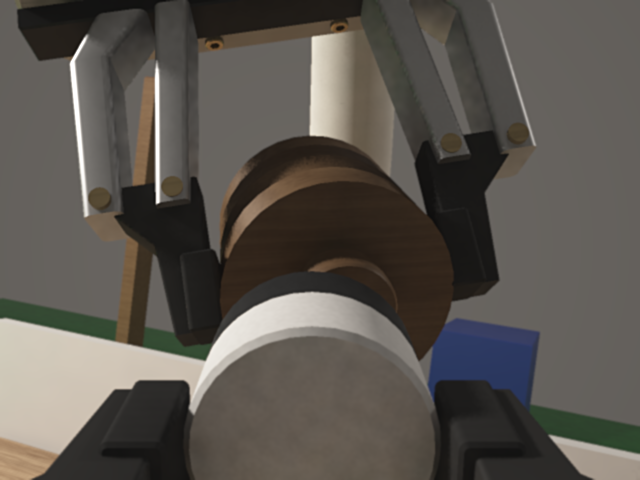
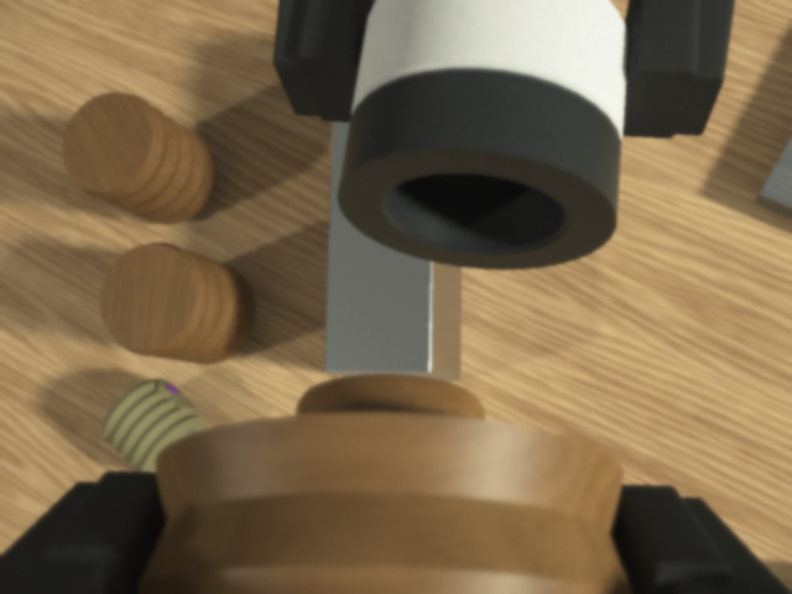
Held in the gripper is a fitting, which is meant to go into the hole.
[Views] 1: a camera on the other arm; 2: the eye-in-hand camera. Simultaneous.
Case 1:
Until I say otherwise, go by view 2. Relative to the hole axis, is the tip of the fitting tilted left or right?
left
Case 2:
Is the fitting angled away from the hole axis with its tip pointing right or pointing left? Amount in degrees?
left, 7°
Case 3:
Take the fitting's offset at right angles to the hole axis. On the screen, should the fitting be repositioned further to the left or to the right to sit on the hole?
It should be repositioned further to the right.
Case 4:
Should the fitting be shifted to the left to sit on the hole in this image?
No
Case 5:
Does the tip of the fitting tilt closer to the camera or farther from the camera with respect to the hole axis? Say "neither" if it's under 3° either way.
farther
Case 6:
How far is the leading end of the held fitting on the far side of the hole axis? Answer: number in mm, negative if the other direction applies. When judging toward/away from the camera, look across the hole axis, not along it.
-0.1
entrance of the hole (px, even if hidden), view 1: [312, 369]
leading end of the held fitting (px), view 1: [346, 313]
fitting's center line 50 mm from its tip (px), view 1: [312, 230]
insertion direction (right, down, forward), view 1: [0.00, 0.25, -0.97]
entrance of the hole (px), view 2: [474, 217]
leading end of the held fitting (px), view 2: [390, 404]
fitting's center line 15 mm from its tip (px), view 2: [387, 547]
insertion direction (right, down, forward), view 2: [0.14, -0.94, 0.31]
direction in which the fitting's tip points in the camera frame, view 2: [0.03, -0.91, 0.42]
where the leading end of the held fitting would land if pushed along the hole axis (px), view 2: [418, 210]
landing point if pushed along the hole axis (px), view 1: [353, 363]
